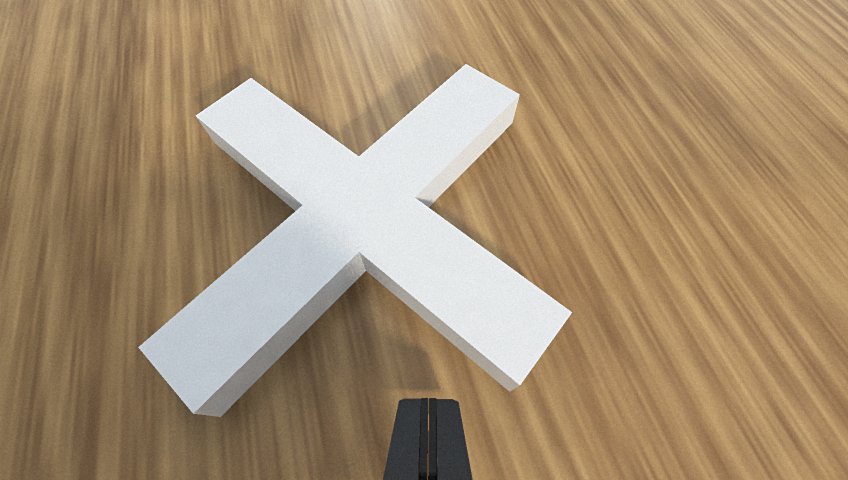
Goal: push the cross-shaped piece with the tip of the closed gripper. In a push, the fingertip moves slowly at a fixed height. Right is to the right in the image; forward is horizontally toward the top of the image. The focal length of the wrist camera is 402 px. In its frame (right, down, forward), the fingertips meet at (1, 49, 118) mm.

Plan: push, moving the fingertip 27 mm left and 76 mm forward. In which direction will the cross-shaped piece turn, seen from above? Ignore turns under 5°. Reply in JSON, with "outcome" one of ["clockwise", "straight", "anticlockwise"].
{"outcome": "straight"}
